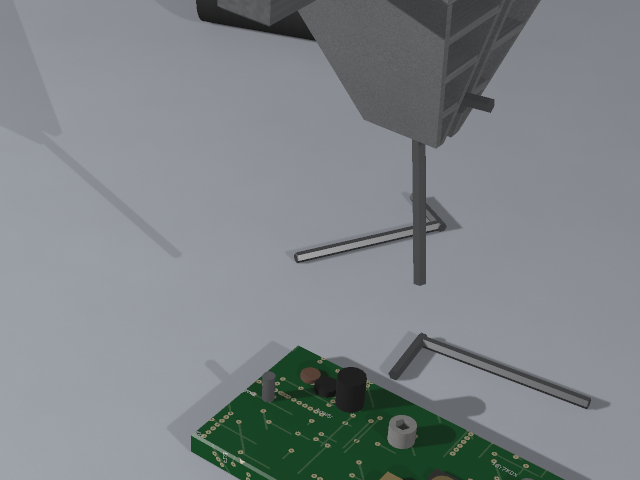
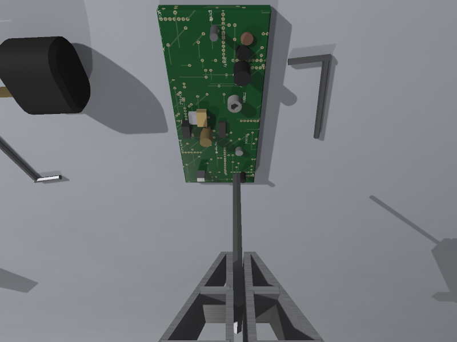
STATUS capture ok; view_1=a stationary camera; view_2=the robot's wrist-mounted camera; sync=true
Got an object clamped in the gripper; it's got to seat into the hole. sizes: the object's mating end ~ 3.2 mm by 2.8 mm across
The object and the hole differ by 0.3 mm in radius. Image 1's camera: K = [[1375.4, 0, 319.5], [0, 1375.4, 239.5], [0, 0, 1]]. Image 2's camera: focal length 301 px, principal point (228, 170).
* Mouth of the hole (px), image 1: (403, 424)
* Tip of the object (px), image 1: (419, 282)
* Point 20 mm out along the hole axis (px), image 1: (410, 360)
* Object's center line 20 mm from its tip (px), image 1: (419, 204)
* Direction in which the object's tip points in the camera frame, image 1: [0.04, 0.85, 0.53]
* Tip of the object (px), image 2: (236, 175)
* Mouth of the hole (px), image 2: (234, 106)
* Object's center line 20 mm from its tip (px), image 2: (236, 217)
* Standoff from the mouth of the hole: 43 mm
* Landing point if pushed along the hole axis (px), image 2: (234, 106)
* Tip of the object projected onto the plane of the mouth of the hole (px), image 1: (402, 424)
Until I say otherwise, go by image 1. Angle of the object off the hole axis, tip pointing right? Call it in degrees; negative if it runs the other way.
6
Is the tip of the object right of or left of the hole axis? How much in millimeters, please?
0 mm
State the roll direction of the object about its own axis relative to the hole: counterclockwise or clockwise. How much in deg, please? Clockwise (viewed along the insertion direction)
0°
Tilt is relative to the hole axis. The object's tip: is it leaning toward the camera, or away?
toward
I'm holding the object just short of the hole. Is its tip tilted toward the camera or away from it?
Toward the camera.
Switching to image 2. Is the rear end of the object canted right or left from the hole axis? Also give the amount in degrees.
0°
